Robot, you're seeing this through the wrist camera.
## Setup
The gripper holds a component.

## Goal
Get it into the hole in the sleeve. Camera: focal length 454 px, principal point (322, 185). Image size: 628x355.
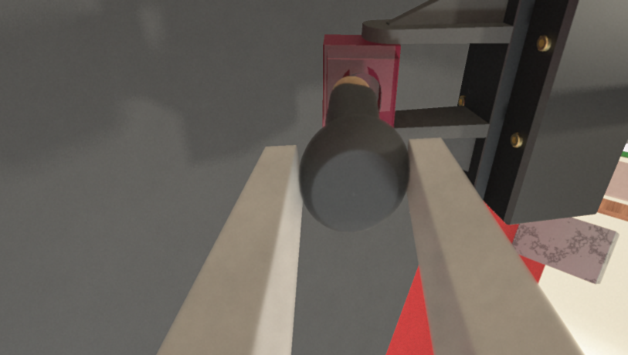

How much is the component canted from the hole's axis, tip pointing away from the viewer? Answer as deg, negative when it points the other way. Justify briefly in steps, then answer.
Tip at (349, 99)
30 mm back along its center line: (352, 151)
If it were straight, that would be at (350, 141)
The difference has a component of 10.8 px away from the viewer
At about 3.48 px/mm, that's 10.8 / 3.48 = 3.1 mm
Its rear end leans asin(3.1 / 30) = 6° that way, so its tip points toward the viewer
So: -6
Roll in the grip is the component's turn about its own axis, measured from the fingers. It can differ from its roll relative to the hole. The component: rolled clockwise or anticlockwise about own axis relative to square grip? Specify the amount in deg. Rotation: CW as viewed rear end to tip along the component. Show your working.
Across its tip, its midline runs from (331, 96) to (367, 102)
Square in the fingers, that would run from (331, 100) to (367, 98)
So it's rolled about 14° clockwise
So: 14 degrees clockwise
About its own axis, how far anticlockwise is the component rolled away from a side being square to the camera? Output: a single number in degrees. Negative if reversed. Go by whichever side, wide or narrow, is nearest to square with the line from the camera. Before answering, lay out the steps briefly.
Across its tip, its midline runs from (331, 96) to (367, 102)
Square to the camera, that would run from (331, 100) to (367, 98)
So it's rolled about 14° clockwise
So: -14
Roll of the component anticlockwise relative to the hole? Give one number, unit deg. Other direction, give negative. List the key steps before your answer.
Across its tip, its midline runs from (331, 96) to (367, 102)
Matched to the hole, that would run from (331, 99) to (367, 99)
So it's rolled about 9° clockwise
So: -9
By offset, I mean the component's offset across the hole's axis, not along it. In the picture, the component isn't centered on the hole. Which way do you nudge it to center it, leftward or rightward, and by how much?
Rightward, 3.4 mm
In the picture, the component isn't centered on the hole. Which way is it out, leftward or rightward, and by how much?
Leftward, 3.4 mm
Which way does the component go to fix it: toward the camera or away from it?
Away from the camera, 0.8 mm.
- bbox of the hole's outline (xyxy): [340, 73, 380, 124]
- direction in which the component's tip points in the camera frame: [0.02, -0.60, 0.80]
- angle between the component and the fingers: 1 degree
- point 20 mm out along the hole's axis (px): (362, 125)
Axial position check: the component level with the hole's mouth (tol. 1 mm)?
yes
